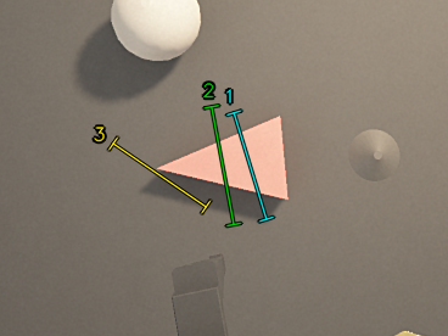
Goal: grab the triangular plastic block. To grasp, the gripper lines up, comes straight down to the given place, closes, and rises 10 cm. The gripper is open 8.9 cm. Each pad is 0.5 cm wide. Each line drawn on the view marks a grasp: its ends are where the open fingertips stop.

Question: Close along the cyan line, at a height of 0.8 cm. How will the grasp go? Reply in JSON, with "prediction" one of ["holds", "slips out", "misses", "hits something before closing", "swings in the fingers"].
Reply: {"prediction": "holds"}
